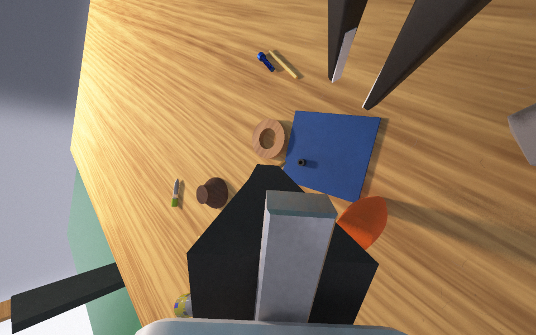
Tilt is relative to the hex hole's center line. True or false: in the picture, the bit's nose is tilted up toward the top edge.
True
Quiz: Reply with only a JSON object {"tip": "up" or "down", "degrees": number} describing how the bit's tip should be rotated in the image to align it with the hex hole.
{"tip": "down", "degrees": 18}
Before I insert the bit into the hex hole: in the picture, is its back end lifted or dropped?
Dropped
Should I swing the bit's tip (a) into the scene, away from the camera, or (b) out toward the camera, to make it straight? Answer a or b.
b
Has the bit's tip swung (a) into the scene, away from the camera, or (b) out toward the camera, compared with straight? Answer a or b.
a
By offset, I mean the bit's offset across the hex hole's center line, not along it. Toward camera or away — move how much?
3.1 mm away from the camera.
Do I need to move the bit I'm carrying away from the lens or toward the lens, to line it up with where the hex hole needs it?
I need to move it away from the lens.
